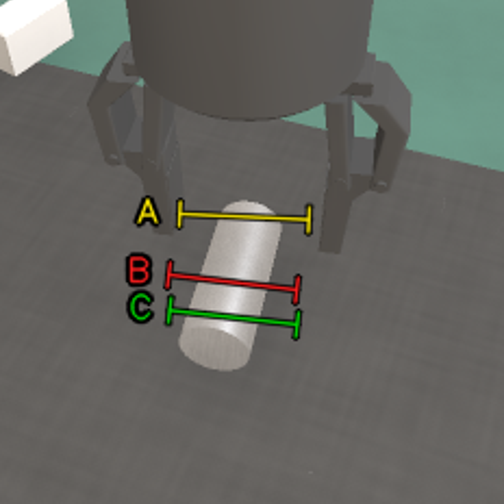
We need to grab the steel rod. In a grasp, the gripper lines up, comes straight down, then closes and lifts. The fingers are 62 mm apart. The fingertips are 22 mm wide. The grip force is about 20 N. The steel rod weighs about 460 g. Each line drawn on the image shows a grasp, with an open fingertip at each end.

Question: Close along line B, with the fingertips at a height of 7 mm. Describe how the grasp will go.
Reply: It's held firmly, and lifts cleanly.
